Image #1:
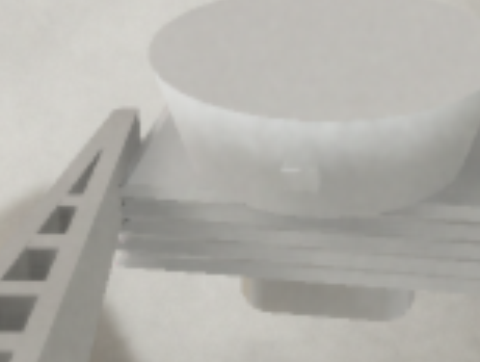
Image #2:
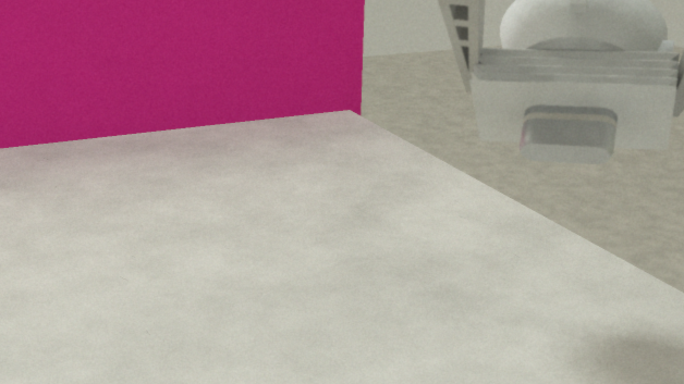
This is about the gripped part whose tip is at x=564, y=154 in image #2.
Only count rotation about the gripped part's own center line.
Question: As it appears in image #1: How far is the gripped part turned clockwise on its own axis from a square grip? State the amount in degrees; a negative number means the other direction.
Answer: 8

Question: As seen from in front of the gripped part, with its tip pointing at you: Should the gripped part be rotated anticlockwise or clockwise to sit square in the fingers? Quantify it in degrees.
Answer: Clockwise, 8°
